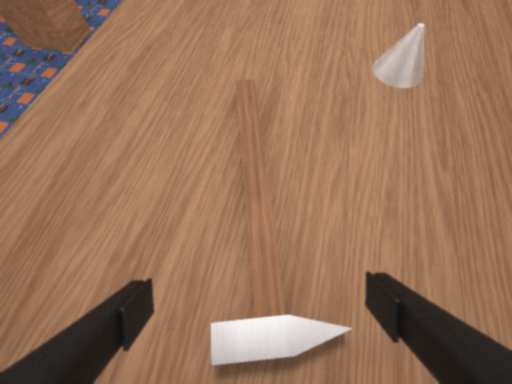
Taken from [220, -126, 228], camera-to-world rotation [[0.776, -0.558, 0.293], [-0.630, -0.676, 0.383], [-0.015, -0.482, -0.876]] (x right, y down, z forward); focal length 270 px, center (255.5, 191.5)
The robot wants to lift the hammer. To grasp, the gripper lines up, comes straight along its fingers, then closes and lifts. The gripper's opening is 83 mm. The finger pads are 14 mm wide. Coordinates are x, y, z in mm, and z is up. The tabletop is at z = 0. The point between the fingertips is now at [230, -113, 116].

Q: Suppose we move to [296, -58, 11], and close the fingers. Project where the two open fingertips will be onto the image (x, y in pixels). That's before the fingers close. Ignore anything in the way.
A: [230, 211] and [324, 209]

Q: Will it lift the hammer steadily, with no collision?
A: No.
